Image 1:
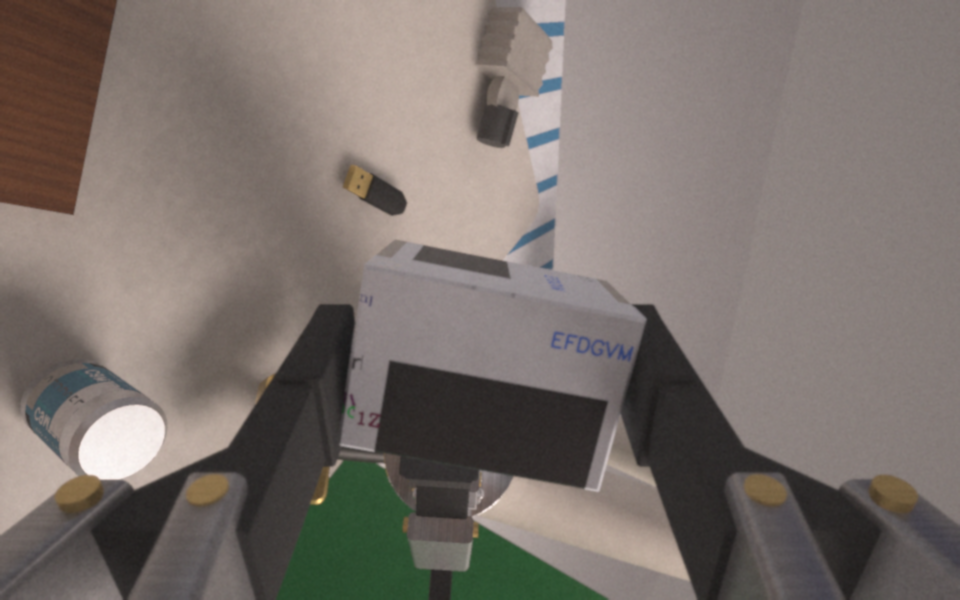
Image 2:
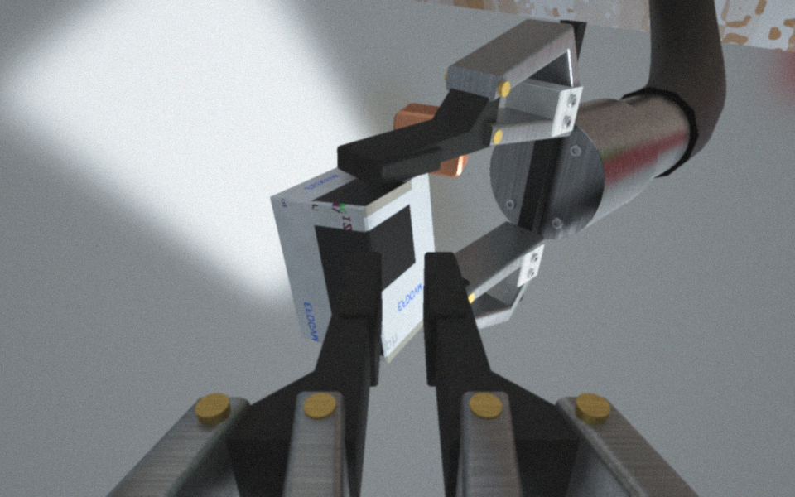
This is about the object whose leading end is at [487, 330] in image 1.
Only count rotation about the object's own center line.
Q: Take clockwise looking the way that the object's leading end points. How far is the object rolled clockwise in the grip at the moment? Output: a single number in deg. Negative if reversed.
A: 11
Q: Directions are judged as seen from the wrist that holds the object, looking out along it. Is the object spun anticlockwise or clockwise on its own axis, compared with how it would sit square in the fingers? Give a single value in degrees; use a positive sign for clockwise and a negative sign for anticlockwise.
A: 11
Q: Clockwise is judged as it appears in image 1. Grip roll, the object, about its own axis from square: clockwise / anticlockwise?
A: clockwise
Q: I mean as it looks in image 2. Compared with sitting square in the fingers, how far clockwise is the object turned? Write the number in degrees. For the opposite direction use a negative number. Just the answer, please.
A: -11
